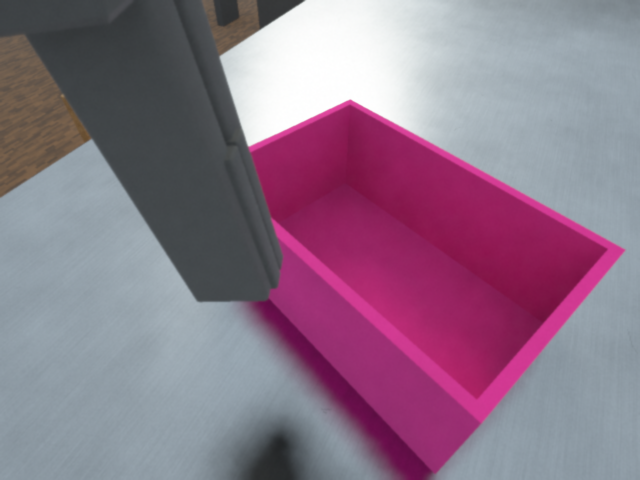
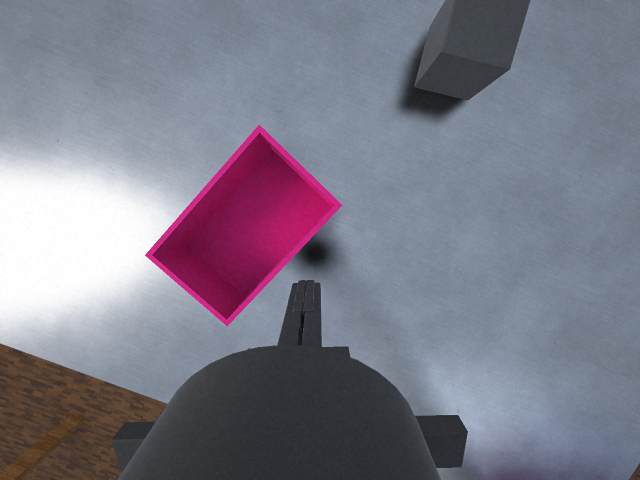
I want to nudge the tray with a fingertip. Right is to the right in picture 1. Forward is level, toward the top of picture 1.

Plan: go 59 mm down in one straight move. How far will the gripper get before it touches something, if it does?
All the way
